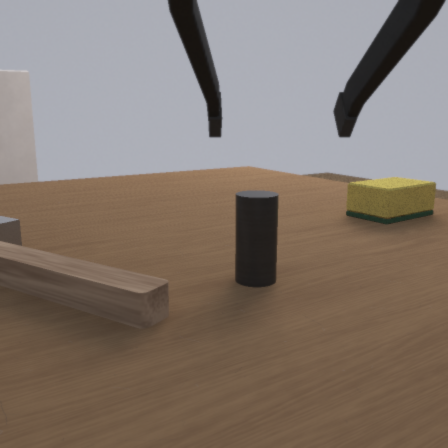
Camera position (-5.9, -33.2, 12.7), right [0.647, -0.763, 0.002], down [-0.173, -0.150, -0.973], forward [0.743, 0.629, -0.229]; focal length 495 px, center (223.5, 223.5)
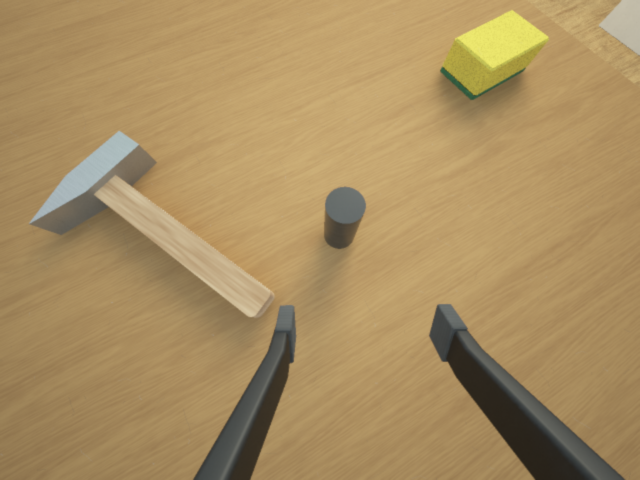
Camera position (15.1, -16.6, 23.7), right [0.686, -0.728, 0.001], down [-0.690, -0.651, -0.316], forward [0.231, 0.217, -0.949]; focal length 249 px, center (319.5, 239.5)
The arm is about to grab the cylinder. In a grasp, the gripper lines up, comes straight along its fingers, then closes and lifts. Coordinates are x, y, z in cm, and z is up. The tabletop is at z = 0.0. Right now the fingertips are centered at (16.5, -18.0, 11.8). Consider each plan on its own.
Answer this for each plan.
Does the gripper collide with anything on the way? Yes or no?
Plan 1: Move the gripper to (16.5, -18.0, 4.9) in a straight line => No
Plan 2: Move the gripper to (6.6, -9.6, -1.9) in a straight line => Yes
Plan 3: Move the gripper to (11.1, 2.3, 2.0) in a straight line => Yes
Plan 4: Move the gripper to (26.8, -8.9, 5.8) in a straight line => No
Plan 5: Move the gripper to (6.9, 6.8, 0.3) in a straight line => Yes
